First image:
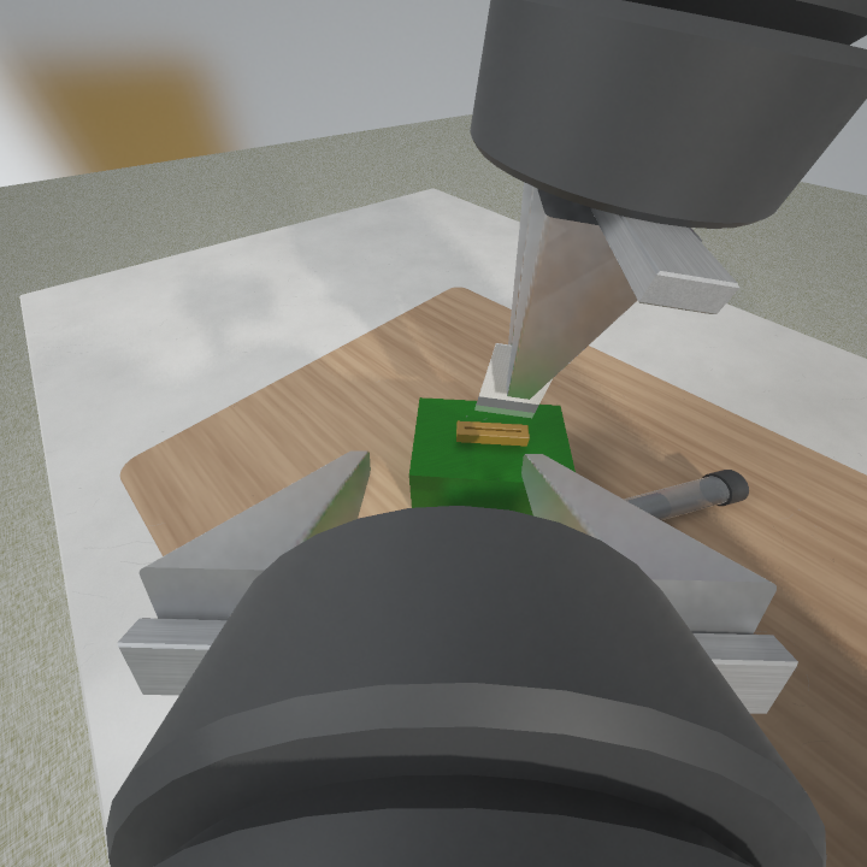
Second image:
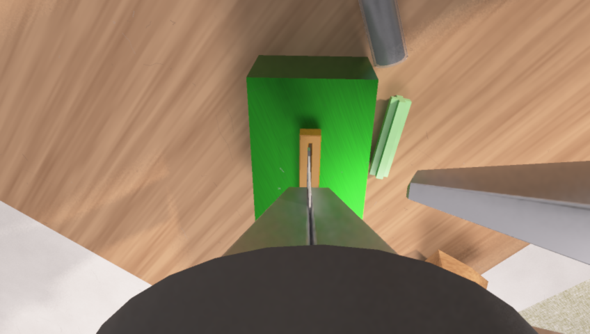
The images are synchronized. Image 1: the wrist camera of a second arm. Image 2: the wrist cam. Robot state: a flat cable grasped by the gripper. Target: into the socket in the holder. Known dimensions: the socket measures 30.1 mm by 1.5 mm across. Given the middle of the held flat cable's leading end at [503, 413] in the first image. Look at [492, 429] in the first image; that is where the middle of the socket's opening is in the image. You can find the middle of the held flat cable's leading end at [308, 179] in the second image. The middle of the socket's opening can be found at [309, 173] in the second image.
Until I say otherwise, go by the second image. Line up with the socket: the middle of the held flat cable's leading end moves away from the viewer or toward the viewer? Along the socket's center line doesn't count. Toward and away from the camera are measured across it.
away

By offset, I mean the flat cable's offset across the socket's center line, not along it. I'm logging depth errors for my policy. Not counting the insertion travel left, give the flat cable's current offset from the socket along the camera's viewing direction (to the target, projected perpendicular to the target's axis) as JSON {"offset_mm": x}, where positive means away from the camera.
{"offset_mm": -3.7}

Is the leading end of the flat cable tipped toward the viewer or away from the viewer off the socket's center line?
away

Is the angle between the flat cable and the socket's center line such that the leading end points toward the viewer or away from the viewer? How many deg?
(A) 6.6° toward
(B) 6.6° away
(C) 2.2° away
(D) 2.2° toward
B

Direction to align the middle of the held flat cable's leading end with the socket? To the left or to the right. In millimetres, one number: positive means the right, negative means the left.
0.5

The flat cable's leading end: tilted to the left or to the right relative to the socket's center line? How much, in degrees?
1.5° left
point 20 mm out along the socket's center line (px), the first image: [498, 402]
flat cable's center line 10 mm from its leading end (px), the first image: [509, 400]
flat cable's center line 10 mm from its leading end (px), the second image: [308, 190]
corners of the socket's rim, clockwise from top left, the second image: [308, 143], [311, 143], [310, 200], [307, 199]
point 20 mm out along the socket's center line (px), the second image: [308, 197]
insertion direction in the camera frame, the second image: [0.05, -0.50, 0.87]
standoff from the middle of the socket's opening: 12.0 mm
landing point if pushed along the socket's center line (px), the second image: [308, 165]
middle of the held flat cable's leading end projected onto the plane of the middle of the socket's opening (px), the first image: [499, 428]
